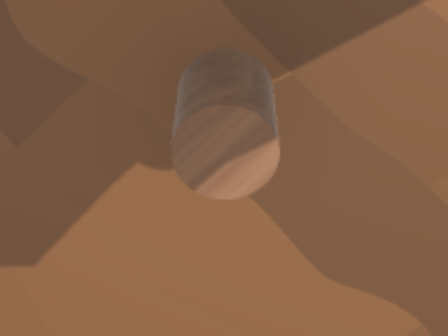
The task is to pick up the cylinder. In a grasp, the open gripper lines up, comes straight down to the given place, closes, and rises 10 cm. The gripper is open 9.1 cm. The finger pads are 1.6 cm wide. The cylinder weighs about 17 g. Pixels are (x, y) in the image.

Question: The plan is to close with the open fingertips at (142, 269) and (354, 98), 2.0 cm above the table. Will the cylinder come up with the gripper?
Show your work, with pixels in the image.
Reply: Way in: clear.
The fingers overlap it by 2.0 cm from their tips.
They only catch its edge, so the first finger pushes it aside.
Answer: No
